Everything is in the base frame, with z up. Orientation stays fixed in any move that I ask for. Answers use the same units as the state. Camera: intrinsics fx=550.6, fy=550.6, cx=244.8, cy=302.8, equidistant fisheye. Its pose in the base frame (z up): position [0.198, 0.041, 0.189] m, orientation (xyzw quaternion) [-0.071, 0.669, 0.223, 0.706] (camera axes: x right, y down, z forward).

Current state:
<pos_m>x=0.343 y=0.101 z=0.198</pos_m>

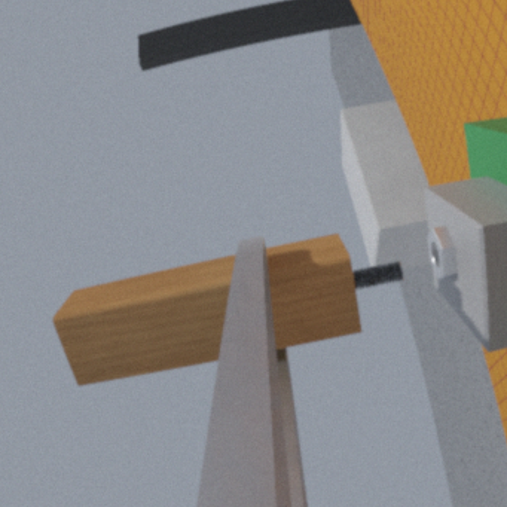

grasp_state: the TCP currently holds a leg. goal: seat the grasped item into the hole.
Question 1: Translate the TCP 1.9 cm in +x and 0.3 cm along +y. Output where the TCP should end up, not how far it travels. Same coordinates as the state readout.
x=0.362 y=0.104 z=0.198
